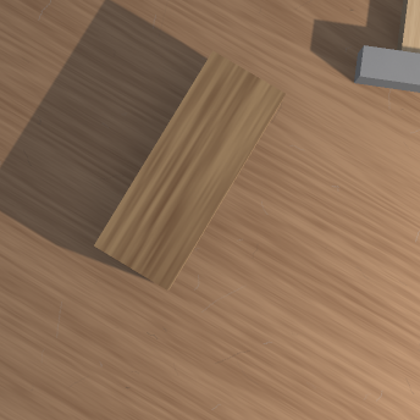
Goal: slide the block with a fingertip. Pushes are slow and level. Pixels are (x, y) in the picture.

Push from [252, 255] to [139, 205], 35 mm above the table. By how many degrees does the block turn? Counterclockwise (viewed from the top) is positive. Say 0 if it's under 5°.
-35
